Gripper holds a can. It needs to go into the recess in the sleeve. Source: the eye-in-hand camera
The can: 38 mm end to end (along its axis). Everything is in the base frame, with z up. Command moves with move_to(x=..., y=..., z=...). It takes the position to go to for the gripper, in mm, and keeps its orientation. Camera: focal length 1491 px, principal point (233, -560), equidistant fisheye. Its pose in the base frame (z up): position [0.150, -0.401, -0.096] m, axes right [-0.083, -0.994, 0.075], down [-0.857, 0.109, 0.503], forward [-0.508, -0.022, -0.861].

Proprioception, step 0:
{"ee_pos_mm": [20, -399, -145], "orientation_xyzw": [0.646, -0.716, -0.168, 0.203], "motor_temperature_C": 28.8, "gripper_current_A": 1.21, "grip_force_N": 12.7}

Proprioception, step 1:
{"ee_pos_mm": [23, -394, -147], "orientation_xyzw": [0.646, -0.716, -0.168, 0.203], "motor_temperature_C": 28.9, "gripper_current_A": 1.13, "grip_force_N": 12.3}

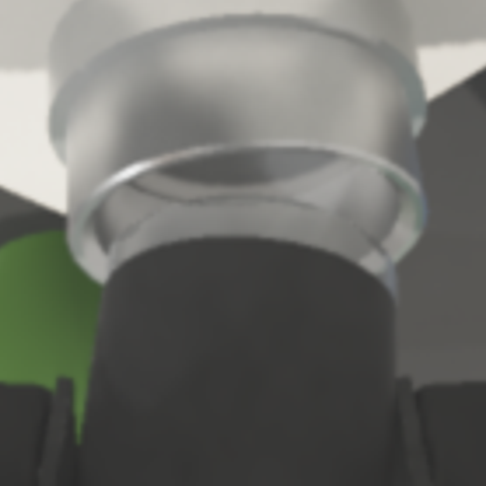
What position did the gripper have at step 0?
[20, -399, -145]

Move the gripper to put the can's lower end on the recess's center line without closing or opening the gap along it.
move_to(x=21, y=-394, z=-147)
